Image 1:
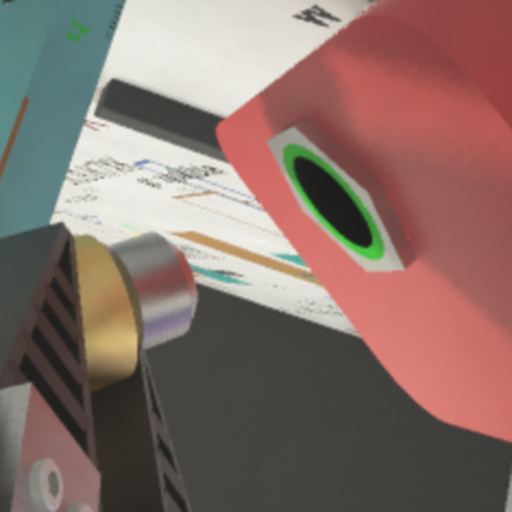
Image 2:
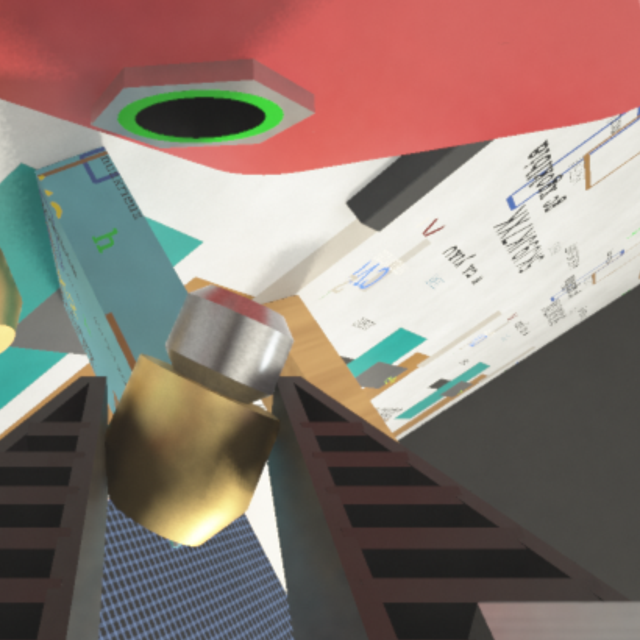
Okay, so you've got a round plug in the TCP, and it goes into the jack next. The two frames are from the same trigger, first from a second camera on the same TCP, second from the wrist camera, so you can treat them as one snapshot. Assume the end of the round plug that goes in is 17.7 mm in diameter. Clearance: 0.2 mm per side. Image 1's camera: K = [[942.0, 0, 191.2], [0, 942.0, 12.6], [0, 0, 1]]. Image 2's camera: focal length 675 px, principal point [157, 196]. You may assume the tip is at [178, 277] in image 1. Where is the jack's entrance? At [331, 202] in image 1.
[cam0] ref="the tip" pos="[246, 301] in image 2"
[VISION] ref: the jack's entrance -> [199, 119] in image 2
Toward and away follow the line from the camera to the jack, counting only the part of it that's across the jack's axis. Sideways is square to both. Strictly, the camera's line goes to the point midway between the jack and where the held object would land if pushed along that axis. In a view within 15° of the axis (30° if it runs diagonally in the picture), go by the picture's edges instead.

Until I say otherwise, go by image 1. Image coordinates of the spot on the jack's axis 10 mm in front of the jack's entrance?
[285, 241]
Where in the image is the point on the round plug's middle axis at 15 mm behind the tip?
[98, 306]
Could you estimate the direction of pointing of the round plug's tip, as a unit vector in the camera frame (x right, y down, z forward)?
[0.86, -0.18, 0.49]
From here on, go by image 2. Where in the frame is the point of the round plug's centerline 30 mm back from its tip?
[167, 488]
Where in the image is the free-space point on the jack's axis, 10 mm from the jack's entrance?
[200, 189]
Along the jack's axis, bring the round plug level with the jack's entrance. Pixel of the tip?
[242, 151]
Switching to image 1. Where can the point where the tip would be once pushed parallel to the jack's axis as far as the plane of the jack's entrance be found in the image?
[283, 190]
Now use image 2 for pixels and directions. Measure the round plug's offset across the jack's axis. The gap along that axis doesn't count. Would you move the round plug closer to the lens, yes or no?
Yes
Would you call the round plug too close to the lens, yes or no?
No
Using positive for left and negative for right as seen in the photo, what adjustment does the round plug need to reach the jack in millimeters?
+6.3 mm
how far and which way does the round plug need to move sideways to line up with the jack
6.3 mm left
